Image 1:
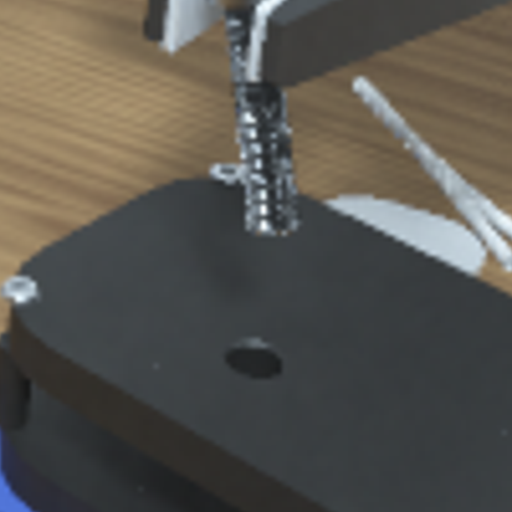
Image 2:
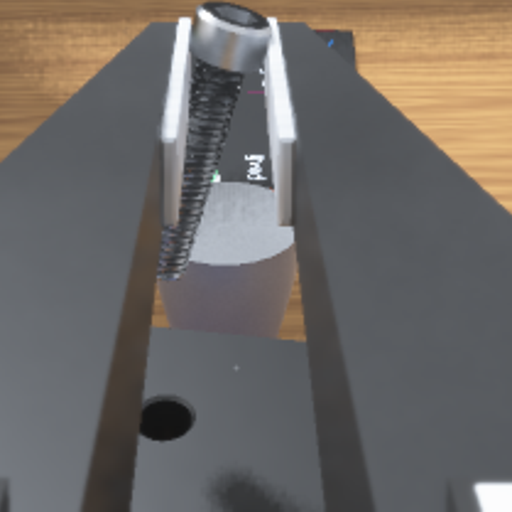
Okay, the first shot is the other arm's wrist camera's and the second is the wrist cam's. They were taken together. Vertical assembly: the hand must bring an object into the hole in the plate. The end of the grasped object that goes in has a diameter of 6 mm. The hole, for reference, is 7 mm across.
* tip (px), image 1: (274, 226)
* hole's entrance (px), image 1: (255, 359)
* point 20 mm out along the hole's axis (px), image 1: (279, 222)
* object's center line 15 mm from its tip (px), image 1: (261, 107)
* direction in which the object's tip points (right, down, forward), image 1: [0.16, 0.87, 0.46]
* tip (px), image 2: (162, 267)
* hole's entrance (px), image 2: (164, 417)
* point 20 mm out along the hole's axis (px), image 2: (162, 274)
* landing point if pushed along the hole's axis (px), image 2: (164, 409)
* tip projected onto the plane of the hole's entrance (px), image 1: (251, 364)
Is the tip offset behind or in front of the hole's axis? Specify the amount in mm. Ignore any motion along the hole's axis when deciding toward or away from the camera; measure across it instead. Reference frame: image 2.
1.4 mm behind
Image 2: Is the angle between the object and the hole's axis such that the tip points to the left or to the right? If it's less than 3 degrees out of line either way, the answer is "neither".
left
